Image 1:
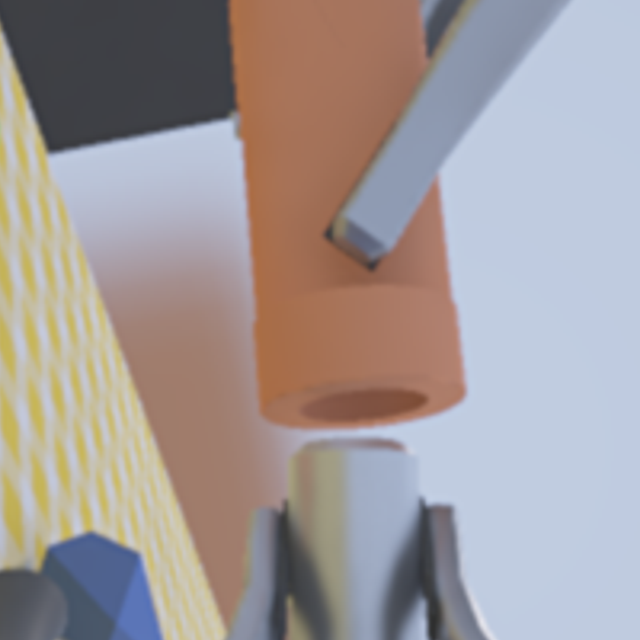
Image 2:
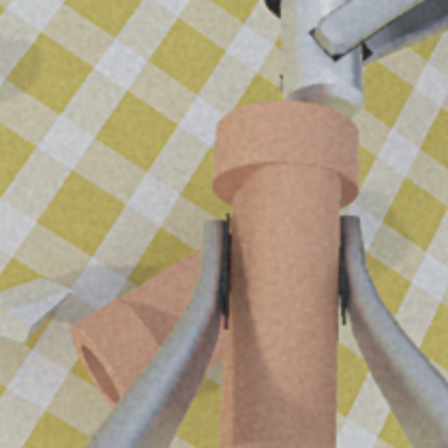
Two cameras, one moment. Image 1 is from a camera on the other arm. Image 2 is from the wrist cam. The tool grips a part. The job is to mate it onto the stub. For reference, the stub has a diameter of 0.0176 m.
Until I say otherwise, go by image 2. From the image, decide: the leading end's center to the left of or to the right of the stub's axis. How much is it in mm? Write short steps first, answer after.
Leading end at (287, 132), stub at (324, 112)
Gap along the axis ≈ 7.2 mm
Pushed straight on, it lands at (286, 102)
Its miss has a component of 37.7 px left
Scale that way ≈ 4.73 px/mm
Offset = 37.7 / 4.73 = 8.0 mm
Answer: left, 8.0 mm

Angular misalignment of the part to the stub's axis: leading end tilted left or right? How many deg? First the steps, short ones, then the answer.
Leading end at (287, 132)
50 mm back along its center line: (278, 377)
If it were straight, that would be at (295, 374)
The difference has a component of 18.3 px left
At about 5.43 px/mm, that's 18.3 / 5.43 = 3.4 mm
Its rear end leans asin(3.4 / 50) = 4° that way, so its leading end points right
Answer: right, 4°

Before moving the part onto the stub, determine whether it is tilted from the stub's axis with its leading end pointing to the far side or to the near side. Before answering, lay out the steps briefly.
If it were straight, the part would be seen about 62° from end-on
It's seen about 65° from end-on
Its rear end leans 65 - 62 = 3° to the far side, so its leading end points to the near side
Answer: near side

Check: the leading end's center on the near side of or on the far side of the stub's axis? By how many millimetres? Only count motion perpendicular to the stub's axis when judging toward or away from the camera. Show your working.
Image 2: leading end at (287, 132), stub at (324, 112)
Image 1: leading end at (364, 406), stub at (353, 445)
Let g be the gap along the axis, d the offset away from image 2's camera, and s the offset to the right in image 2
s ≈ -8.0 mm
In image 2 it looks 3.8 mm out along the axis: 0.87 g + 0.49 d + 0.01 s = 3.8
In image 1 it looks 1.7 mm across the axis (right is positive): -0.93 d + 0.37 s = 1.7
Solving: g = 7.3 mm, d = -5.0 mm
Answer: near side, 5.0 mm
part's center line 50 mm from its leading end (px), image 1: (332, 80)
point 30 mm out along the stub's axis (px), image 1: (349, 230)
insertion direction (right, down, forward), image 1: [0.03, 0.99, -0.17]
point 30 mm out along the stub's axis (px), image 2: (331, 243)
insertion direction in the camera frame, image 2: [-0.05, -0.90, 0.44]
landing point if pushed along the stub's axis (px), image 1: (365, 456)

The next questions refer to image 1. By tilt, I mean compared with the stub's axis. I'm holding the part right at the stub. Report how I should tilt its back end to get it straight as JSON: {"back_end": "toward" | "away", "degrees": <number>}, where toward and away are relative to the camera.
{"back_end": "toward", "degrees": 2}

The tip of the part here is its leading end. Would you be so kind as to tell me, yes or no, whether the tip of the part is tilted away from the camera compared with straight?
No
